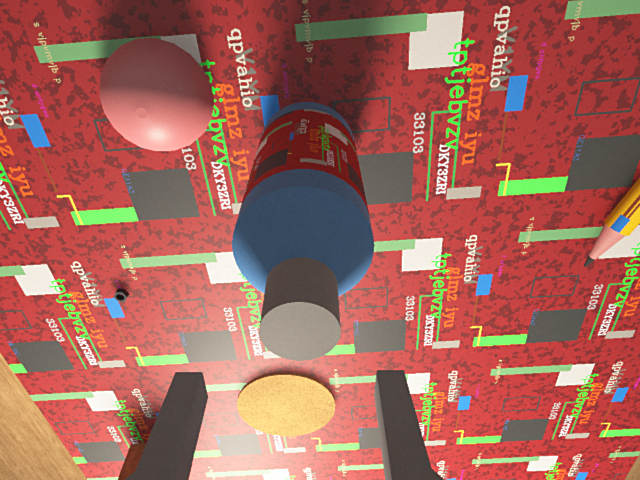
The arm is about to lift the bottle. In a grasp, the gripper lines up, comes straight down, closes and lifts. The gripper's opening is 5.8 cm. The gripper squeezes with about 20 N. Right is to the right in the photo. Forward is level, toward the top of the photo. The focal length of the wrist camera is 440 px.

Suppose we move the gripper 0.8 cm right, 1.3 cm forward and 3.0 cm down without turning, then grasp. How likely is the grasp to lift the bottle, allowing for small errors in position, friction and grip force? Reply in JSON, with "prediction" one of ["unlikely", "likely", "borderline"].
{"prediction": "likely"}

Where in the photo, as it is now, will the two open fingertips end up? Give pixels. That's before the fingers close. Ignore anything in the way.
(238, 298) and (390, 297)

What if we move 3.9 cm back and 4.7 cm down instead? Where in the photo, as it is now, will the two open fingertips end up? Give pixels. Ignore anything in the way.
(238, 357) and (358, 355)

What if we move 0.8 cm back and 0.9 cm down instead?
(213, 378) and (370, 376)

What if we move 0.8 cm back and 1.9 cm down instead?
(218, 357) and (368, 355)

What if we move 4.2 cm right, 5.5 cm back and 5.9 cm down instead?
(325, 359) and (435, 358)

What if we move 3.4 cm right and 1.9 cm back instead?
(306, 418) and (465, 416)

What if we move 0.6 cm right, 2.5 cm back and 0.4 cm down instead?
(232, 417) and (385, 415)

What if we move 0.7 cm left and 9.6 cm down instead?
(229, 234) and (340, 233)
